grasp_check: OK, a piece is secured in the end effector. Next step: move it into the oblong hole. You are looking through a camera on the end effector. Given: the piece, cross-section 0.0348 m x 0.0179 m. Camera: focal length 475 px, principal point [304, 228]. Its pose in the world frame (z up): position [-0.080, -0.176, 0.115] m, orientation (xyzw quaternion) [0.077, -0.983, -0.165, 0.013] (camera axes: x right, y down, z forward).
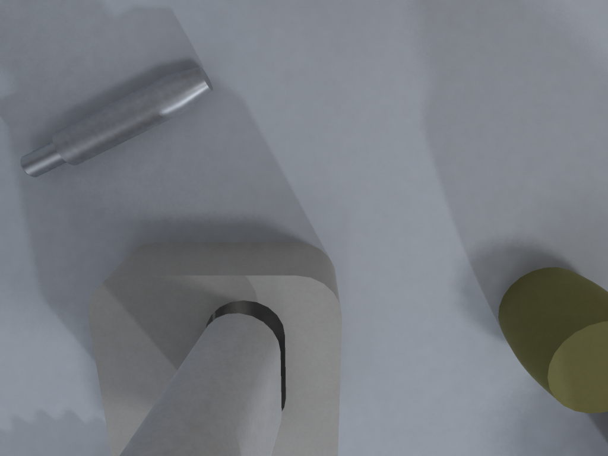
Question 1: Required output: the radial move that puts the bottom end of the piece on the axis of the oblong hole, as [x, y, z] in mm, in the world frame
[-0.2, -1.2, 0.0]
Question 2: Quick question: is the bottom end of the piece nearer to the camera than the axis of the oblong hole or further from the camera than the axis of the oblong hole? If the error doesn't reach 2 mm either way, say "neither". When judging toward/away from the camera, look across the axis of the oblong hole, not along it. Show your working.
Tip at [244, 377], oblong hole at [246, 367]
Gap along the axis ≈ 2.3 mm
Pushed straight in, it lands at [245, 371]
Its miss has a component of 4.2 px further from the camera
Scale that way ≈ 3.6 px/mm
Offset = 4.2 / 3.6 = 1.2 mm
=> neither
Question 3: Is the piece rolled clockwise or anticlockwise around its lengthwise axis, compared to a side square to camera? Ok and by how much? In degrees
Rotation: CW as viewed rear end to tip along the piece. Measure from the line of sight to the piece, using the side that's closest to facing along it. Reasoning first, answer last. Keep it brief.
Across its tip, its midline runs from [211, 374] to [277, 381]
Square to the camera, that would run from [213, 363] to [274, 391]
So it's rolled about 23° anticlockwise
=> anticlockwise, 23°
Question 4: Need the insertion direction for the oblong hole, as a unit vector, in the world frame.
[0.00, 0.00, -1.00]
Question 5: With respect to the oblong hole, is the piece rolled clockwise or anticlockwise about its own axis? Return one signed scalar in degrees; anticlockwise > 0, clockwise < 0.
0
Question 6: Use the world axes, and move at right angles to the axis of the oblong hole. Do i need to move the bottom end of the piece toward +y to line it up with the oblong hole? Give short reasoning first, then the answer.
Move to the right ≈ 0.1 mm, along [-1.00, 0.04, 0.00]
Move further from the camera ≈ -1.2 mm, along [0.04, 1.00, 0.00]
y: 0.1 × 0.04 + -1.2 × 1.0 = -1.2 mm
=> no
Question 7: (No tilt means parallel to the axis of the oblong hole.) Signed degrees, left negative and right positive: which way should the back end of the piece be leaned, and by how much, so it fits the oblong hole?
+9°
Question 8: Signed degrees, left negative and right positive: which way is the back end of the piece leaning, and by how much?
-9°
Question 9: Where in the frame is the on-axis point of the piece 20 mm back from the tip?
[215, 442]
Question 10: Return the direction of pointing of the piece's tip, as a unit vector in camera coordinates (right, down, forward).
[0.16, -0.32, 0.93]
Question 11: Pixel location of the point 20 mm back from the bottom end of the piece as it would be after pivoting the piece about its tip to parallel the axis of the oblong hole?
[231, 443]
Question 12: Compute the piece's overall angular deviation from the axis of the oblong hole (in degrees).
9°
